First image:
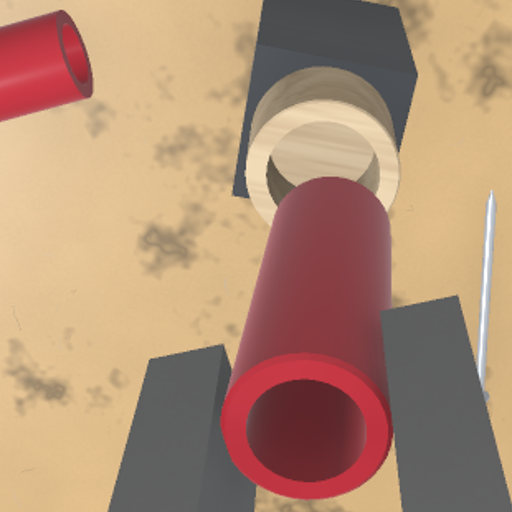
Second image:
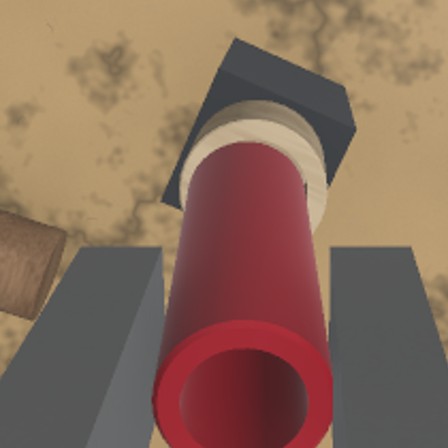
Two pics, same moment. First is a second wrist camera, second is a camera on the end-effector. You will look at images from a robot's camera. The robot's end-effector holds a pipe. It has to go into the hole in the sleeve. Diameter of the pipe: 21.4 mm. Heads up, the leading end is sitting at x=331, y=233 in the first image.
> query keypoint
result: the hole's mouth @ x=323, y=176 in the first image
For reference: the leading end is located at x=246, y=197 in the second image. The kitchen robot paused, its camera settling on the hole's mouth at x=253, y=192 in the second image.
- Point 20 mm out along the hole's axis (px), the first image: x=324, y=220
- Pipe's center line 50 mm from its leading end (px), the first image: x=314, y=368
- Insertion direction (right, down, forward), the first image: [-0.01, -0.52, 0.85]
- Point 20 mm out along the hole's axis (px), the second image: x=247, y=223
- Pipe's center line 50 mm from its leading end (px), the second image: x=245, y=335
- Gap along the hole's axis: 17.2 mm
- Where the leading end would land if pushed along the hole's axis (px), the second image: x=251, y=172
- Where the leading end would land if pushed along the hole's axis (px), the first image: x=329, y=195
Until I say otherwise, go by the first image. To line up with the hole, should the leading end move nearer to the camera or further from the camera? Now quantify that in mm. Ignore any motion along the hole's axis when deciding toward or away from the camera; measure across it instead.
Nearer, 3.9 mm
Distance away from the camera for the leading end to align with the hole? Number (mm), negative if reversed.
-3.9
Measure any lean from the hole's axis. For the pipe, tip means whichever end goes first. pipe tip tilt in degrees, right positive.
4
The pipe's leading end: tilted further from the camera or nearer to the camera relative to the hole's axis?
Further
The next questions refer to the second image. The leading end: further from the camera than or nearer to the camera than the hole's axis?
Nearer
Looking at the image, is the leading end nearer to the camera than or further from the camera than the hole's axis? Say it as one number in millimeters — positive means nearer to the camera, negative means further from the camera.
4.0
